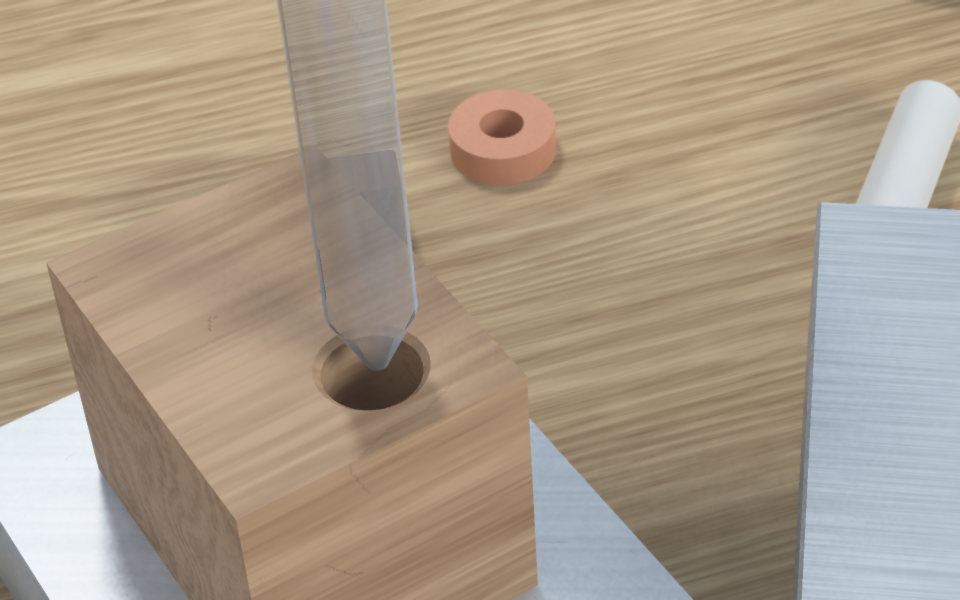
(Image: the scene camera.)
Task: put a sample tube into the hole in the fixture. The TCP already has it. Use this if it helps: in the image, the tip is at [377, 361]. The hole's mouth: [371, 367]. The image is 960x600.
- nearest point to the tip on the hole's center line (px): [371, 365]
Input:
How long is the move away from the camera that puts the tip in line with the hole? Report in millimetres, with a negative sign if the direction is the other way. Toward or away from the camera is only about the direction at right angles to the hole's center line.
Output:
-1
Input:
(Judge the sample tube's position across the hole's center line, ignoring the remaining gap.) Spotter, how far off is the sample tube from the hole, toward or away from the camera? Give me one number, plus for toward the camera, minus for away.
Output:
-1 mm
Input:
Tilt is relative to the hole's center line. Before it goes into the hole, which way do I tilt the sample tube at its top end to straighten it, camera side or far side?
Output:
Far side
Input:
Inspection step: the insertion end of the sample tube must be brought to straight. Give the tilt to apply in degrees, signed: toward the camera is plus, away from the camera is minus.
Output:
4°
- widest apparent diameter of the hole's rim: 104 px
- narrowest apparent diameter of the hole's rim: 74 px
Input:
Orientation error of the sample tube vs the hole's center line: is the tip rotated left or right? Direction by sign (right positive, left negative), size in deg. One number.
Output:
0
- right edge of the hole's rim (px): [422, 360]
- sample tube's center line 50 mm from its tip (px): [342, 88]
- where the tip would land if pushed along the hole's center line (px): [377, 363]
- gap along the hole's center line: 0 mm
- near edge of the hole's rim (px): [375, 404]
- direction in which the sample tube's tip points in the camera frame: [0.05, 0.67, 0.74]
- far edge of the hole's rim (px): [367, 330]
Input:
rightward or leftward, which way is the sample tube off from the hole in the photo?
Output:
rightward
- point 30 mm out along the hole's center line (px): [351, 201]
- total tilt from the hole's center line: 4°
